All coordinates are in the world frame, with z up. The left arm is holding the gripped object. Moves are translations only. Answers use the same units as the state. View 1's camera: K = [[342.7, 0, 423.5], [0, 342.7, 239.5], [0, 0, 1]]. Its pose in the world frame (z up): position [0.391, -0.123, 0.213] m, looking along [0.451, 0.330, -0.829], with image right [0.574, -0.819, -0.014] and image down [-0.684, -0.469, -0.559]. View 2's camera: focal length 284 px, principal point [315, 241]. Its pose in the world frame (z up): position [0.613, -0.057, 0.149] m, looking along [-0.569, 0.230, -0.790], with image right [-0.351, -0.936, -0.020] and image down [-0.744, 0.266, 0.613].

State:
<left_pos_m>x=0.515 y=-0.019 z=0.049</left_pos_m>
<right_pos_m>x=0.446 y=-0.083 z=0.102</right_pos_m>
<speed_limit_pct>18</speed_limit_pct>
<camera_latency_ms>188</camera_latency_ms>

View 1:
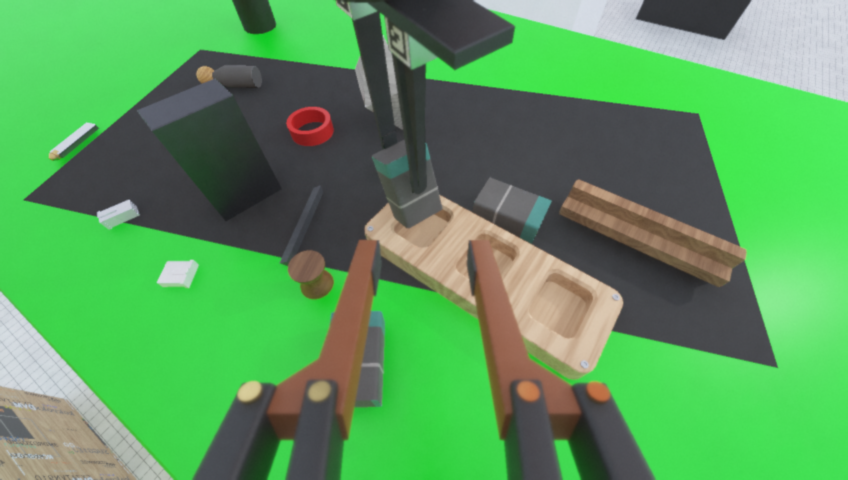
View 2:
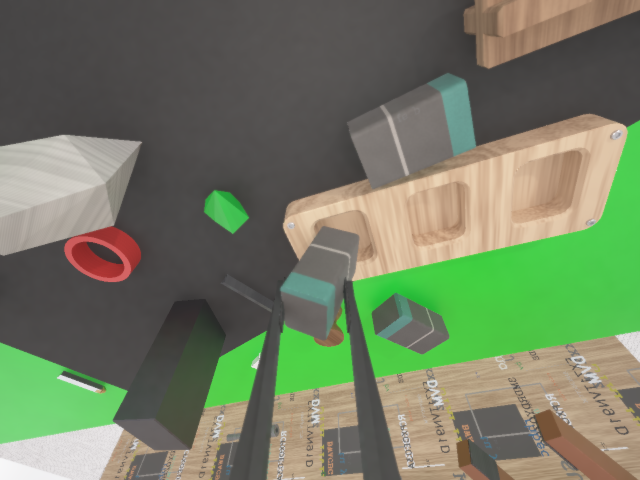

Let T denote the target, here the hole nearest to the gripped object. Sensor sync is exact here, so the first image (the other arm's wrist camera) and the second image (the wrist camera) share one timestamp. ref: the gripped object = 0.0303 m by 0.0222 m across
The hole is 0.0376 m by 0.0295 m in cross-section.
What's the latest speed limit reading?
18%
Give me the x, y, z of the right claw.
x=0.446 y=-0.083 z=0.102
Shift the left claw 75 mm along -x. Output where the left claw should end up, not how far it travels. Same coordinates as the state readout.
x=0.440 y=-0.019 z=0.049
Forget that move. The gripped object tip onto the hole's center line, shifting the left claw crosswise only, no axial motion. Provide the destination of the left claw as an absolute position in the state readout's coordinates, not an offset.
x=0.515 y=-0.023 z=0.049
